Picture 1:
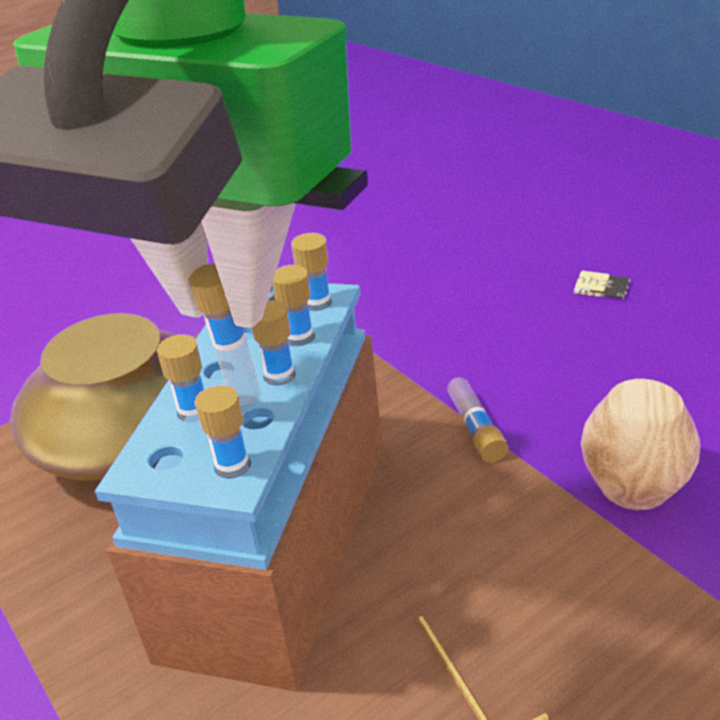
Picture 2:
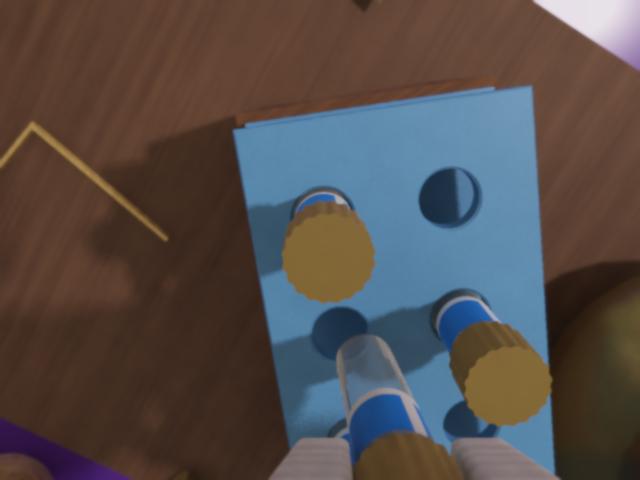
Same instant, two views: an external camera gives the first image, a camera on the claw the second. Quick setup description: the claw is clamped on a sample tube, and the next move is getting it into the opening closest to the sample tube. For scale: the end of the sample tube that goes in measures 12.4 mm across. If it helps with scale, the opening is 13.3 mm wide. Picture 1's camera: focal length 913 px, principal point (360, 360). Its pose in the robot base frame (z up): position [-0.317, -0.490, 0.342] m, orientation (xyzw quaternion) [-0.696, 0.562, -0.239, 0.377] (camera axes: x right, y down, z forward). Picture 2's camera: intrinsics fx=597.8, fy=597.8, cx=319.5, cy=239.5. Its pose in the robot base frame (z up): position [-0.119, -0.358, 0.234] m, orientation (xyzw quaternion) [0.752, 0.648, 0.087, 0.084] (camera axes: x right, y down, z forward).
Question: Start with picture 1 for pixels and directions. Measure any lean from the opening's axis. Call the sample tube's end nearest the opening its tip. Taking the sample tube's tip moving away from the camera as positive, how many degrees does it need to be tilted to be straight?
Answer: -2.7°

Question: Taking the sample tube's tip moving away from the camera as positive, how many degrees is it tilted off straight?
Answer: 2.7°

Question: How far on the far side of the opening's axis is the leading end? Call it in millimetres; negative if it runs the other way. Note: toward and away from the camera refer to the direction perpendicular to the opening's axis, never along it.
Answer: 4.2

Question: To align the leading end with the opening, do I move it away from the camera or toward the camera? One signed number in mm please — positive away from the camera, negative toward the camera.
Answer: -4.2

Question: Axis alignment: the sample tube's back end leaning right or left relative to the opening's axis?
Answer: Left

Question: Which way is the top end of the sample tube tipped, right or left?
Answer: It's tipped left.
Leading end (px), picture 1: (246, 395)
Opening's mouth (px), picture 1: (257, 417)
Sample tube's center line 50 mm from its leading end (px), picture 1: (215, 295)
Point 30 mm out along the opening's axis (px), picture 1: (244, 358)
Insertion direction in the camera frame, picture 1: [0.09, 0.79, 0.60]
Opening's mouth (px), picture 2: (340, 335)
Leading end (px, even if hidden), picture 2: (364, 360)
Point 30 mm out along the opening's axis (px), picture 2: (349, 401)
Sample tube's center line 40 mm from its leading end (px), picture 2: (395, 457)
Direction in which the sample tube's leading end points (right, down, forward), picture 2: [-0.05, -0.17, 0.99]
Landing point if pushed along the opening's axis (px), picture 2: (360, 343)
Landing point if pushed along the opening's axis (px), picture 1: (249, 412)
